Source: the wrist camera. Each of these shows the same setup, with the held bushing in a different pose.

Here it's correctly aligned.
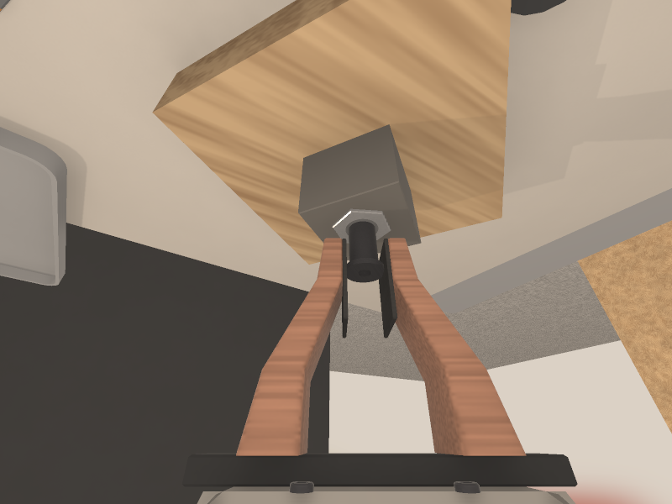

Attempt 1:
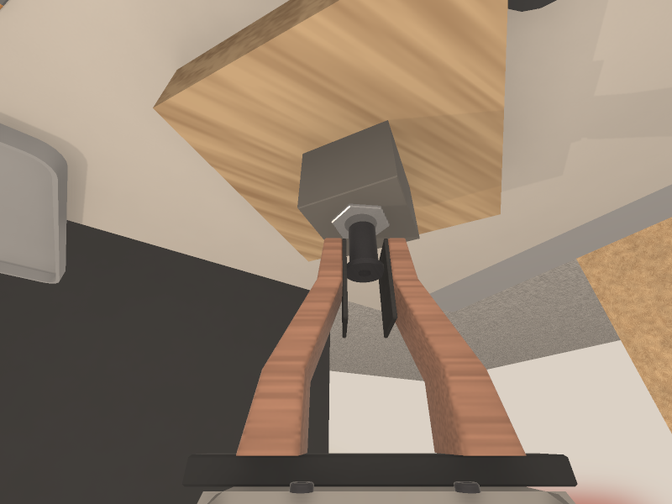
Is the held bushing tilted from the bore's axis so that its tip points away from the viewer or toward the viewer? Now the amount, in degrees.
0.0 degrees

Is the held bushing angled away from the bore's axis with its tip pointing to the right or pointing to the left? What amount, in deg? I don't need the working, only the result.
0.0 degrees

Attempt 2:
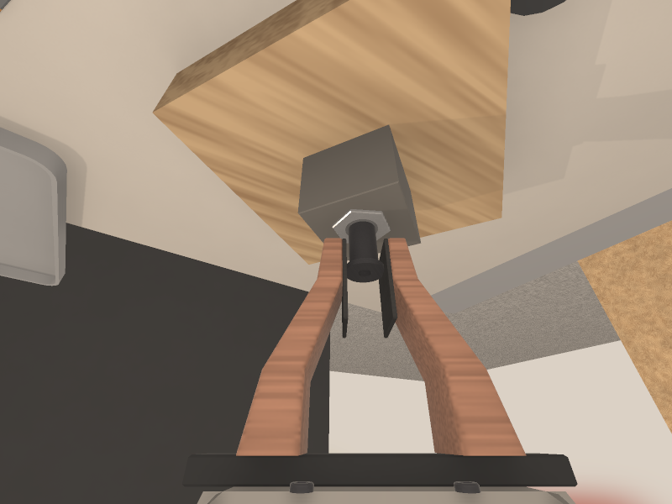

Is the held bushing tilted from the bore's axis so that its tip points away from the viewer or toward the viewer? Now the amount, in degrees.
0.0 degrees

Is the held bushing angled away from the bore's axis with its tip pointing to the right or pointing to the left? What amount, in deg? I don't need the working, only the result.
left, 0.1 degrees

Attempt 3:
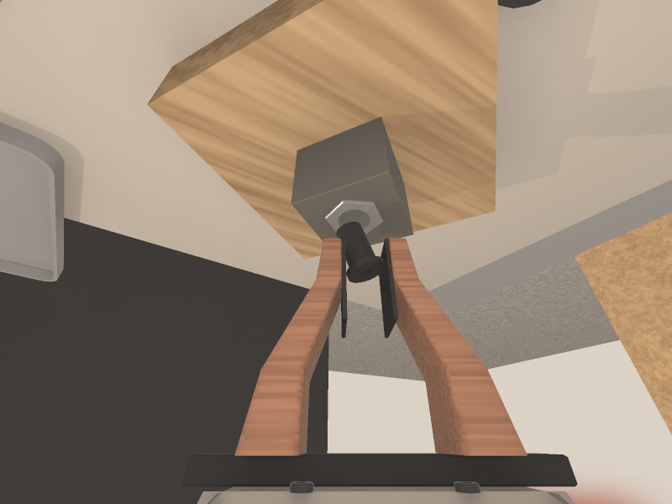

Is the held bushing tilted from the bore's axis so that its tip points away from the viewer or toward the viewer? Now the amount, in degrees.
toward, 2.0 degrees

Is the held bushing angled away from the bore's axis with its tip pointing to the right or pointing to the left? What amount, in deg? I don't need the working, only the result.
left, 17.8 degrees

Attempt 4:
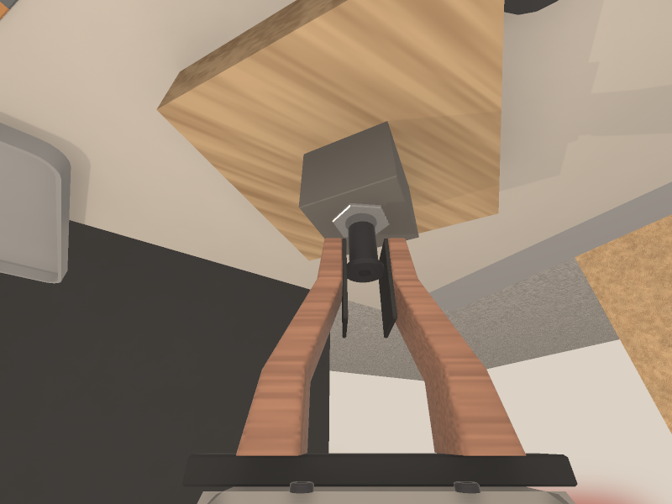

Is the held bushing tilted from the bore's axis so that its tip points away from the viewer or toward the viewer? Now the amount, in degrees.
0.0 degrees

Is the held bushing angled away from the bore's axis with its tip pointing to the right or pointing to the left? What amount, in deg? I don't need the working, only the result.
left, 0.4 degrees

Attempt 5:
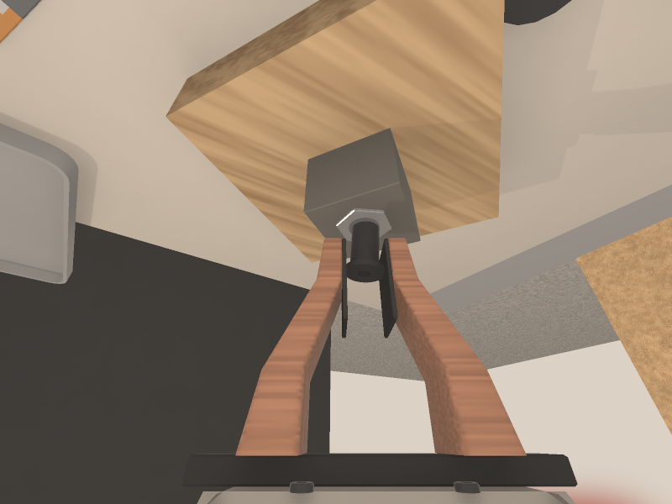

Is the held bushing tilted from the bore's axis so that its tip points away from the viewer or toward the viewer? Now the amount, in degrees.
toward, 1.9 degrees

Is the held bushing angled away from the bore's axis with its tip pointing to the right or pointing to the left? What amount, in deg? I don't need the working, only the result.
right, 4.8 degrees

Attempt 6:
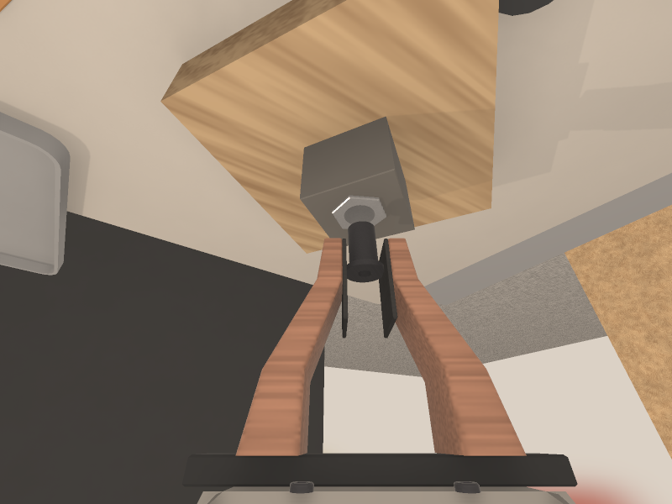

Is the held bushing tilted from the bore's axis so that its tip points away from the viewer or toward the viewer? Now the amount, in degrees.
toward, 1.1 degrees

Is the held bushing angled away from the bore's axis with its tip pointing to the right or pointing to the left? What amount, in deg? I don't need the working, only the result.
left, 0.4 degrees

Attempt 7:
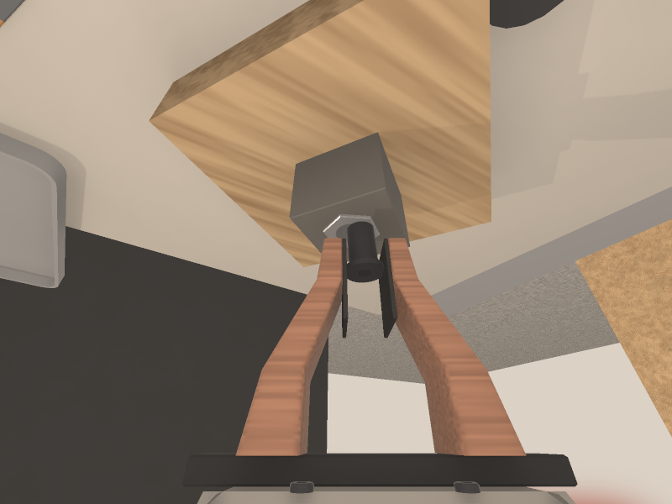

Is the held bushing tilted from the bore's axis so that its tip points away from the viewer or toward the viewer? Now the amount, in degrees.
toward, 0.2 degrees

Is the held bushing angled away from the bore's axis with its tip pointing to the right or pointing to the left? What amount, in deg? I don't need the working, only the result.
left, 1.9 degrees
